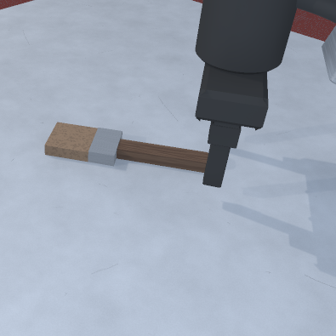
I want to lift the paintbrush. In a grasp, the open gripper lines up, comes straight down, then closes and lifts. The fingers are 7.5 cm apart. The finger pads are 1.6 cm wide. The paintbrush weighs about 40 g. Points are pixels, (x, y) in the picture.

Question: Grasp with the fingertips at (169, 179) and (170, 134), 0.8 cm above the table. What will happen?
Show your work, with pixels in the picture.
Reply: Way in: clear.
The fingers overlap it by 0.4 cm from their tips.
Width at the pads: 1.8 cm
Once gripped, the pads press on it head-on.
Weight: about 40 g
Center of mass: (114, 147), 5.6 cm horizontally from the middle of where it's gripped
The pads can hold that.
Answer: It's held firmly, and lifts cleanly.
